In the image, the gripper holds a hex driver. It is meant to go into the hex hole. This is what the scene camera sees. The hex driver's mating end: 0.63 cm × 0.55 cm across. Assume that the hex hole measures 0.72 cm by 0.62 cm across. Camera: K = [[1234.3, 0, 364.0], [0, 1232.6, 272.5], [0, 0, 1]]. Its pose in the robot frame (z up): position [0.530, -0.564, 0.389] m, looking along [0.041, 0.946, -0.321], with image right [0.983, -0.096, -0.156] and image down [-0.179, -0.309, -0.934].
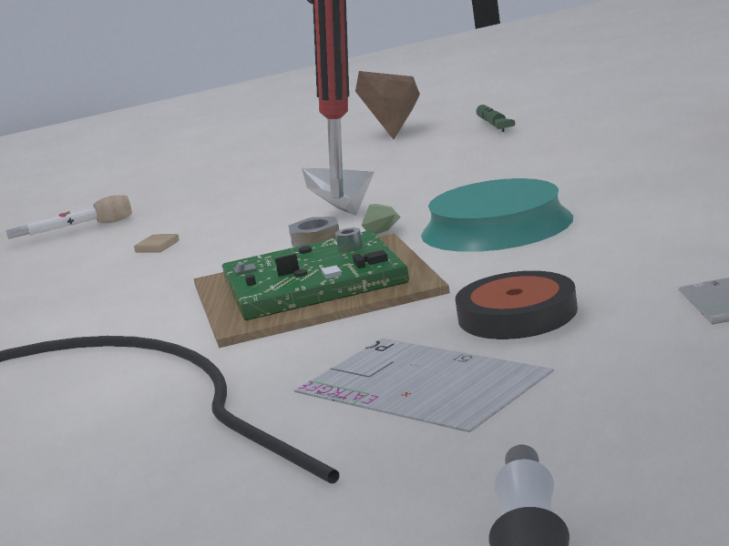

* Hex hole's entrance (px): x=347, y=231
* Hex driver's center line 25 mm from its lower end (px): x=335, y=147
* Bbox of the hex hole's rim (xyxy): [341, 229, 354, 233]
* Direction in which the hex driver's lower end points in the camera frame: [0.03, 0.92, 0.40]
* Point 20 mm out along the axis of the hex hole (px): x=341, y=192
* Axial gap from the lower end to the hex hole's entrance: 19.0 mm
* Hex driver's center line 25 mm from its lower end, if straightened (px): x=328, y=146
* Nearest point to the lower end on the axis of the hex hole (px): x=341, y=194
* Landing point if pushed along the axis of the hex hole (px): x=343, y=233

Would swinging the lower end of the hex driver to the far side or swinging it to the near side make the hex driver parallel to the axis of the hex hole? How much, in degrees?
5° to the near side

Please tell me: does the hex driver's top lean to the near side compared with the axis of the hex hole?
Yes

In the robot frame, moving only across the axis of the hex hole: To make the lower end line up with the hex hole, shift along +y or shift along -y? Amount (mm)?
2.5 mm +y

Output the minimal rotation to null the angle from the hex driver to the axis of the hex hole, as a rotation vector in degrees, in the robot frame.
[-5, -7, 0]

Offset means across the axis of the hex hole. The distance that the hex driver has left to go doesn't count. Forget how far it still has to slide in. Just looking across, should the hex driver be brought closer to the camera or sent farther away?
farther away

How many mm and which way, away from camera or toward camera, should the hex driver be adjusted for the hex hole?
2.6 mm away from the camera.

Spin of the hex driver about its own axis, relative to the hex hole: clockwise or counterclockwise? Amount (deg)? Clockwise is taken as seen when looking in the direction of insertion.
Can't tell exactly from this view: probably between 24° clockwise and 12° counterclockwise. A closer look or another angle would help.

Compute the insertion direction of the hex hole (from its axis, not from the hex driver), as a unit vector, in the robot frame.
[0.00, 0.00, -1.00]

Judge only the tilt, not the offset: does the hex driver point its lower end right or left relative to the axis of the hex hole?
Left

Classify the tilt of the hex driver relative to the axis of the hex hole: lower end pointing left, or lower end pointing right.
Left

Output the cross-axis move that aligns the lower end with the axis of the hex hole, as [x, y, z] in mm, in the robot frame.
[2.4, 2.5, 0.0]
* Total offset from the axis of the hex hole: 3.4 mm
